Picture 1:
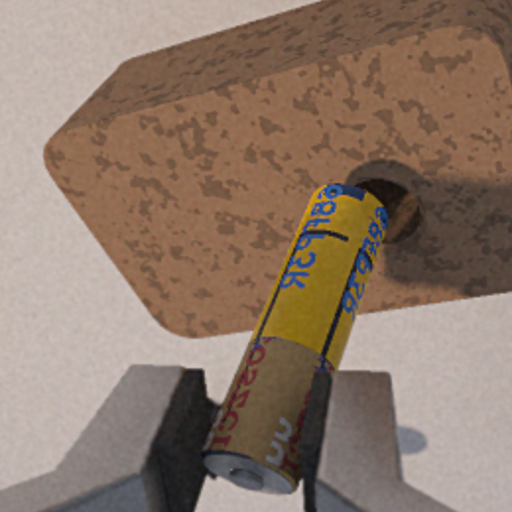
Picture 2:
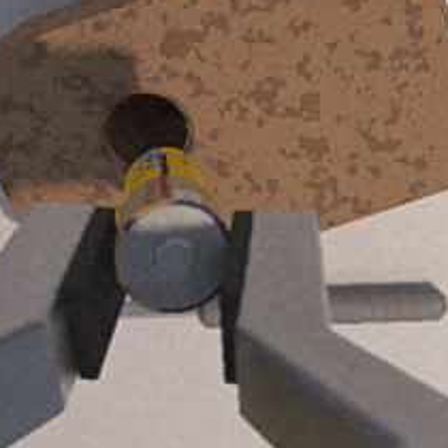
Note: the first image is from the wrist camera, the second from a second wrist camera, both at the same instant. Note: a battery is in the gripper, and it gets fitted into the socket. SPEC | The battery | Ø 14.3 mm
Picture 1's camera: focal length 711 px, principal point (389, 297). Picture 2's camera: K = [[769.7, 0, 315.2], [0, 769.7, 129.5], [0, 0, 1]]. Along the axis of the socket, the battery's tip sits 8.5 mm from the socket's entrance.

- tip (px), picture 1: (350, 210)
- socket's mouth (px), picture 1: (379, 217)
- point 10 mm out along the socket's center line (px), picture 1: (371, 249)
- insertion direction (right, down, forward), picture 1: [0.14, -0.67, 0.73]
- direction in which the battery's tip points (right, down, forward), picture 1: [0.25, -0.80, 0.55]
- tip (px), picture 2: (165, 185)
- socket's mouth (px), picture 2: (146, 133)
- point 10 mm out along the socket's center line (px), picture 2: (139, 152)
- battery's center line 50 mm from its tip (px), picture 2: (174, 257)
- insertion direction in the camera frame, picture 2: [-0.09, -0.33, 0.94]
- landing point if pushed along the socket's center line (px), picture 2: (169, 168)
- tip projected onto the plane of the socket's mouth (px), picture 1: (358, 184)
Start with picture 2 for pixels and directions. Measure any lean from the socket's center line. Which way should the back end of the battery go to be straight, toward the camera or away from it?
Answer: Away from the camera, by 14°.
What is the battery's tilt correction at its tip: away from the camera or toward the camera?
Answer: The tip needs 14° toward the camera.
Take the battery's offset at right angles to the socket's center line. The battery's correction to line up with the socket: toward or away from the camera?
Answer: Toward
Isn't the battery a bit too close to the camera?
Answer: No
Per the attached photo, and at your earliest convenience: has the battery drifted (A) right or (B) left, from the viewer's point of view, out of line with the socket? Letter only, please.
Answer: A
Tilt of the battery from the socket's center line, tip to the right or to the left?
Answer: left
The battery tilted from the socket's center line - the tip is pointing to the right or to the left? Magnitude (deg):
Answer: left, 3°
